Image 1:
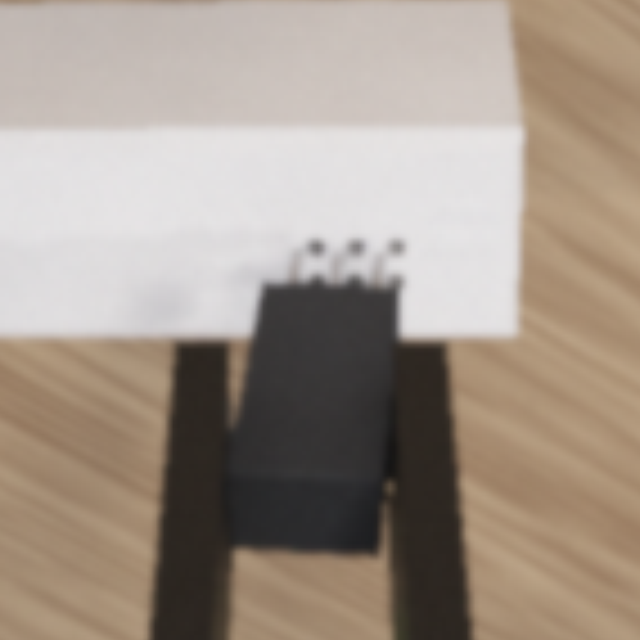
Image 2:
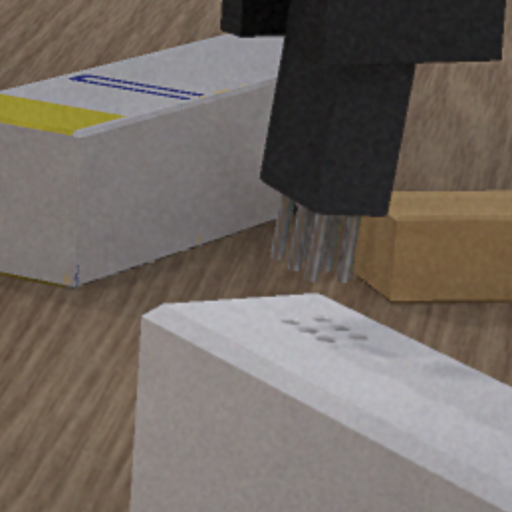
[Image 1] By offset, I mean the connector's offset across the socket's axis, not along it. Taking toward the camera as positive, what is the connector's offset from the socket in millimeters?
3.0 mm
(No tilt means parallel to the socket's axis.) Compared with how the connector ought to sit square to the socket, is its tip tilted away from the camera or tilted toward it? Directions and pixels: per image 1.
Toward it
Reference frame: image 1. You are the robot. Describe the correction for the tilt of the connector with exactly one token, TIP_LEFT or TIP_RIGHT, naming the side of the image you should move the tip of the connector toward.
TIP_LEFT
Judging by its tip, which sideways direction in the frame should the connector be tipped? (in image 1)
Left
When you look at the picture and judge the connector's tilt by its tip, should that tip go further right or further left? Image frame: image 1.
The tip should go further left.
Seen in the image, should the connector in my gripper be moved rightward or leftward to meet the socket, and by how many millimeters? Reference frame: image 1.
Rightward, 1.4 mm
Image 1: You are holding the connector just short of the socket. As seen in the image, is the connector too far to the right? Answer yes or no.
No
